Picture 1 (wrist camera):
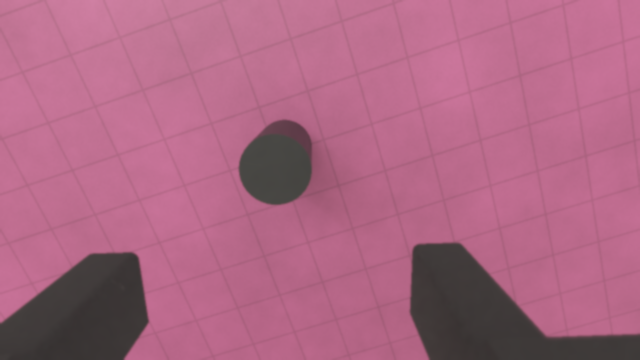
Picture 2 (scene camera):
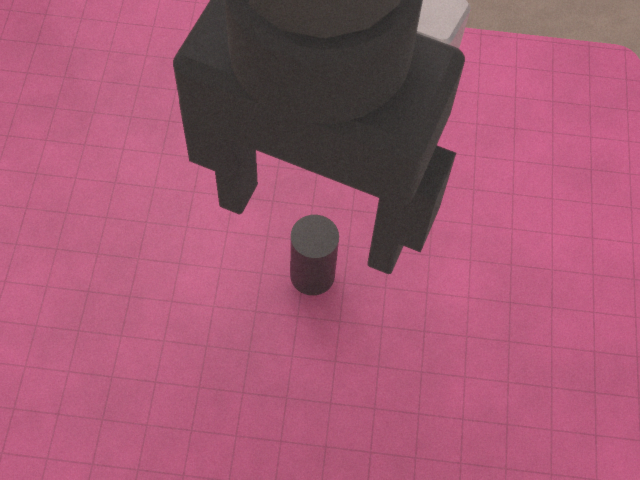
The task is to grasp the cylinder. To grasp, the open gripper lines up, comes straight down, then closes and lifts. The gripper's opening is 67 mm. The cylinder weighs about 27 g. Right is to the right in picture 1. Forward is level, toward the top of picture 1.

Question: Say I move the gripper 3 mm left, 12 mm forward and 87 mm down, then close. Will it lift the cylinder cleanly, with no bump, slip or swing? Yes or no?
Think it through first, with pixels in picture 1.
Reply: Open fingertips: (214, 167) and (357, 163)
Their height above the table: 14 mm
Way in: clear.
The fingers overlap it by 38 mm from their tips.
Width at the pads: 26 mm
Once gripped, the pads press on it head-on.
Weight: about 27 g
Center of mass: (280, 156), 6 mm horizontally from the middle of where it's gripped
The pads can hold that.
Answer: Yes
